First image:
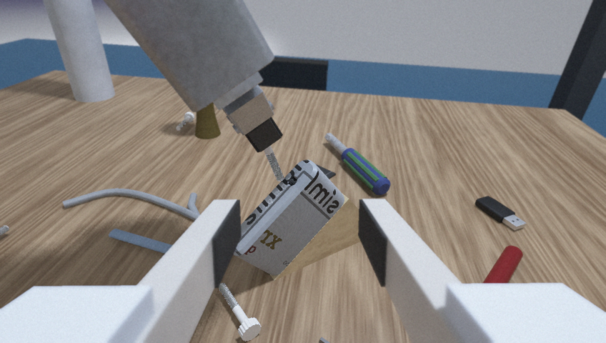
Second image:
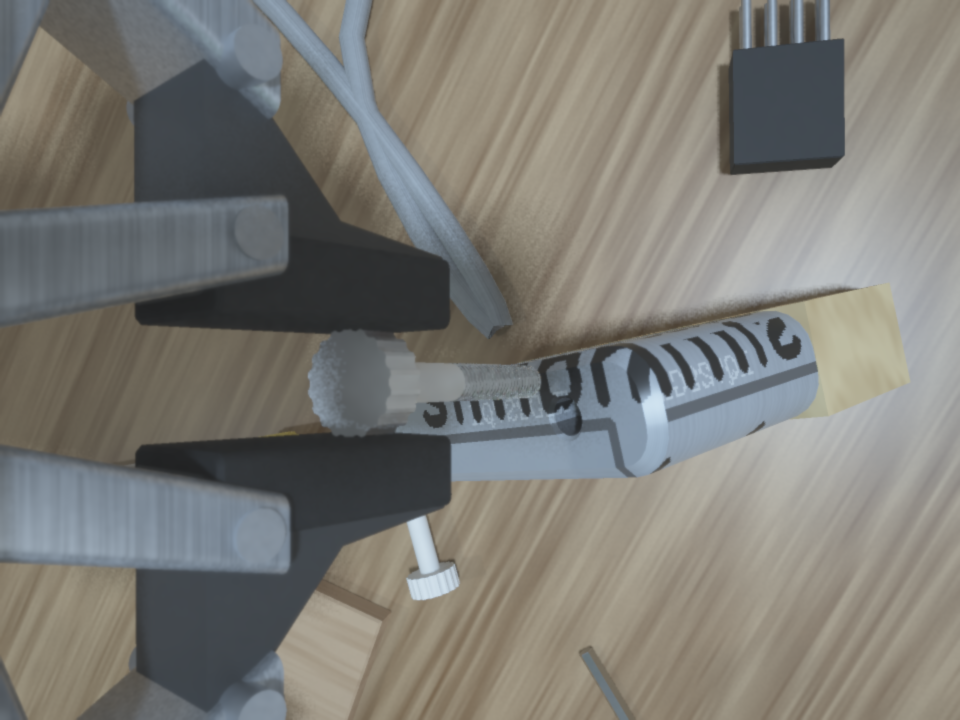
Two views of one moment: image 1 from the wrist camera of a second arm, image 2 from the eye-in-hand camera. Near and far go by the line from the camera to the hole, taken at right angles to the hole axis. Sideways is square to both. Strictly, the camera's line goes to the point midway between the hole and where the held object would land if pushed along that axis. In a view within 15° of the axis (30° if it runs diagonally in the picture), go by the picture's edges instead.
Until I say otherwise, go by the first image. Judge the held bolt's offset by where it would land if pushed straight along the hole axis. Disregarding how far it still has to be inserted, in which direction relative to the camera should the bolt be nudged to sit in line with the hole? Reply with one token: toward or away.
toward
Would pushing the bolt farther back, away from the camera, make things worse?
Yes
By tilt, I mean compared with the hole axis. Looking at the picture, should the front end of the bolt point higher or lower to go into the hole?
higher
